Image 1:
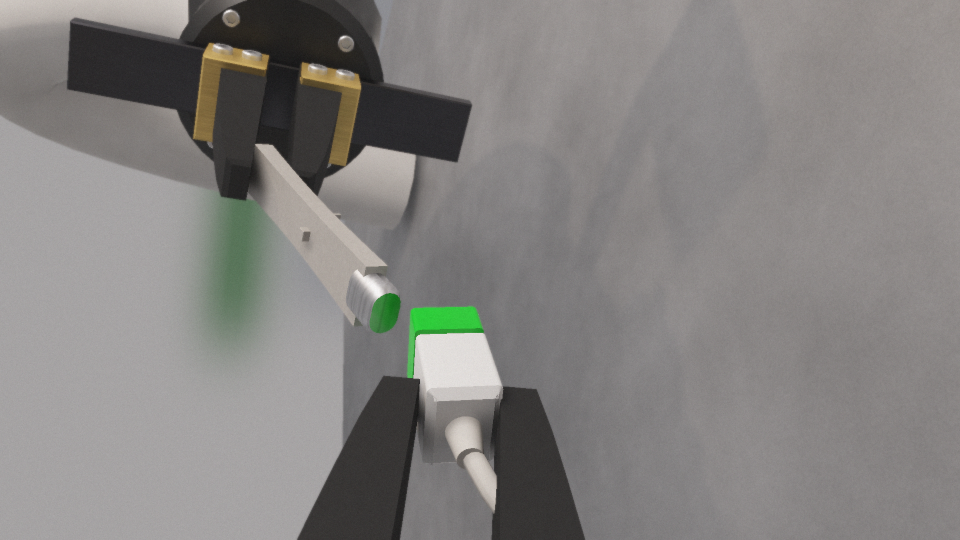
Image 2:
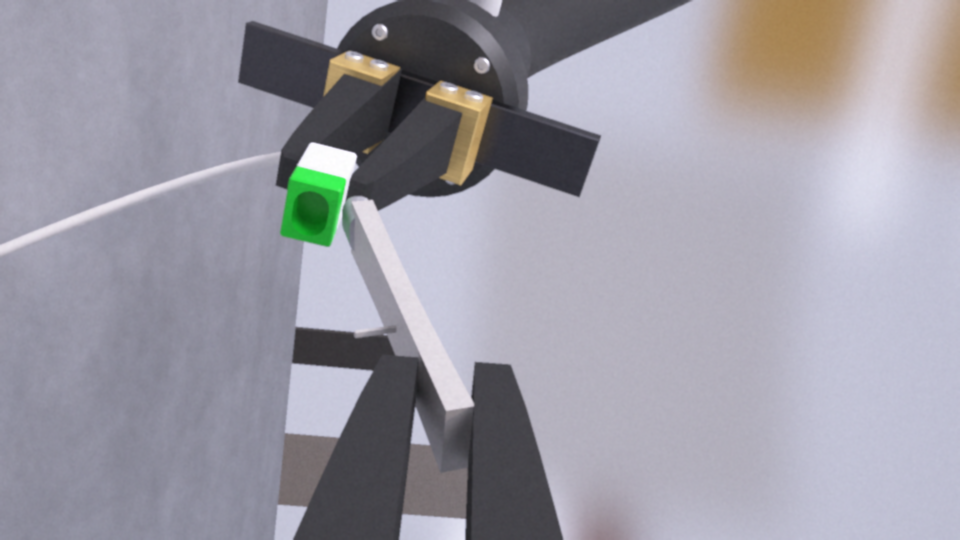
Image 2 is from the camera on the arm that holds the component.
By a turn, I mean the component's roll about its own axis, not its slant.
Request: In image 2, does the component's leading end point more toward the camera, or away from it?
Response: away
